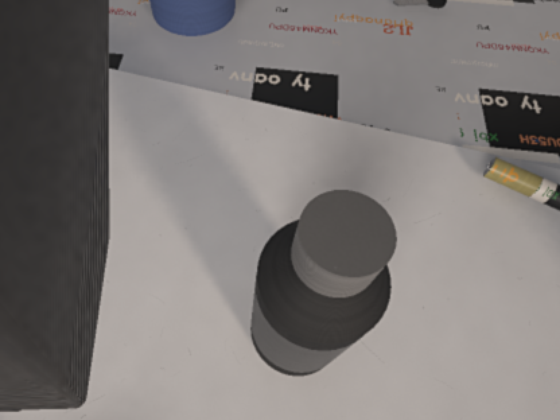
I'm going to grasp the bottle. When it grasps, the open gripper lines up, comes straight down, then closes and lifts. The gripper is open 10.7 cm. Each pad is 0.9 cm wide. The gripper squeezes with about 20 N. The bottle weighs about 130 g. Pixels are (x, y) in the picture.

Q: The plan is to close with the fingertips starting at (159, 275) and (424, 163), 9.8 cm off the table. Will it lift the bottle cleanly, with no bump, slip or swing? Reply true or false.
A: false
